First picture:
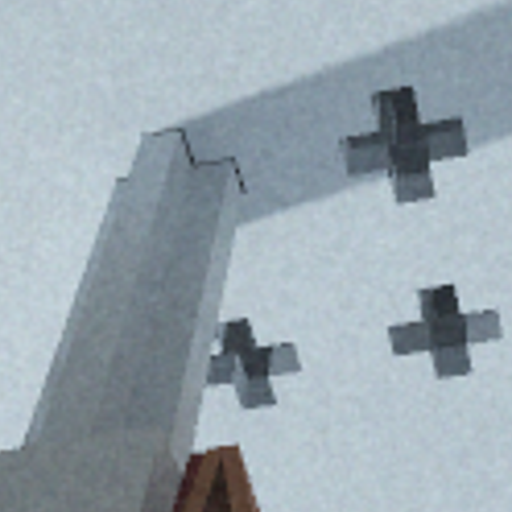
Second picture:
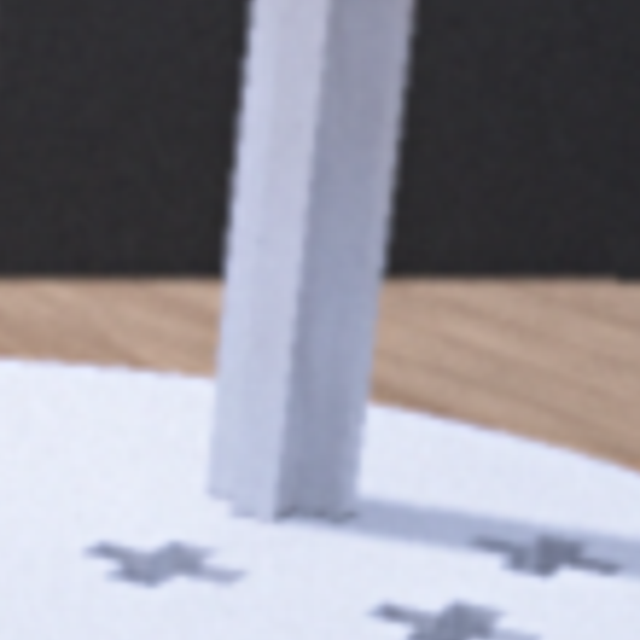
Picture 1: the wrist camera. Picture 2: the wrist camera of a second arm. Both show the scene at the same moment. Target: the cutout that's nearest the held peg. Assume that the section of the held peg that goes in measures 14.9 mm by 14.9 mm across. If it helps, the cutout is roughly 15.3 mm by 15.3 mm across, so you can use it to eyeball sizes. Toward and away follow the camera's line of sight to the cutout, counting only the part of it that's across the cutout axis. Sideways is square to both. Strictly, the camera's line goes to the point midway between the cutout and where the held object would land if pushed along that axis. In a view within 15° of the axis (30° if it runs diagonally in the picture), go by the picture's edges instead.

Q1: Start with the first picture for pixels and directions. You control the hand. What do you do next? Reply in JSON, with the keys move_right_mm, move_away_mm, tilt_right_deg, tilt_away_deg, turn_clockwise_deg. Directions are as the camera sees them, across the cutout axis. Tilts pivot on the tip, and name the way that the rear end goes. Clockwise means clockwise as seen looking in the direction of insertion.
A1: {"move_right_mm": 0.2, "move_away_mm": -0.1, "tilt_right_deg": 0, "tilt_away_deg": 0, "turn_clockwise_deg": 0}
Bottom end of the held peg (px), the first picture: (179, 187)
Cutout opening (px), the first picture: (181, 186)
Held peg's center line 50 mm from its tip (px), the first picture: (108, 445)
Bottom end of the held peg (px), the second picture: (280, 500)
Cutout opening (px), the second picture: (281, 502)
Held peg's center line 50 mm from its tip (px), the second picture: (331, 15)
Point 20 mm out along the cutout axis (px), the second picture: (301, 312)
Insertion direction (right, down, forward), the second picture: [-0.10, 0.98, 0.18]
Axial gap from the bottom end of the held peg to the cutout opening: 0.2 mm
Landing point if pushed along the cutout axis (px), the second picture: (279, 502)
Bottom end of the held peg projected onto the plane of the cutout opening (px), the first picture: (179, 186)
